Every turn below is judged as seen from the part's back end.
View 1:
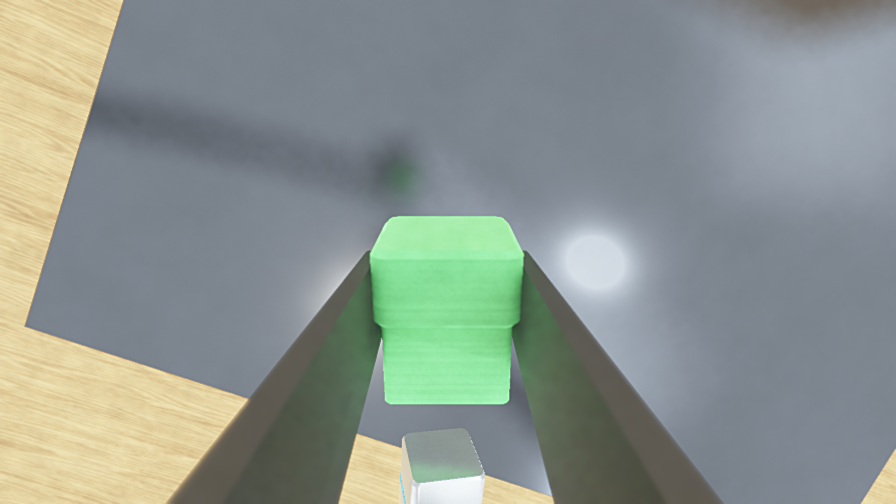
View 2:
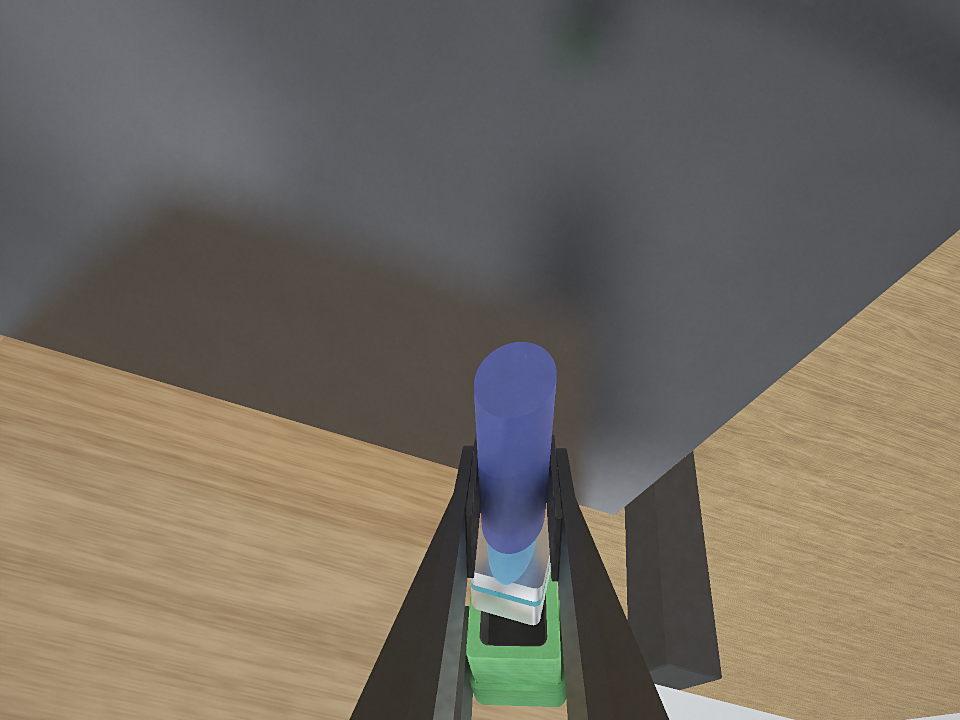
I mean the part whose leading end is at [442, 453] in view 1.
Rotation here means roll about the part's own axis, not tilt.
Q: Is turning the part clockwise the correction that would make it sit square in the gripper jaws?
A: No

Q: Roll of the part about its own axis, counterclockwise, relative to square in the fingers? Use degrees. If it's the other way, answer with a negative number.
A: -13
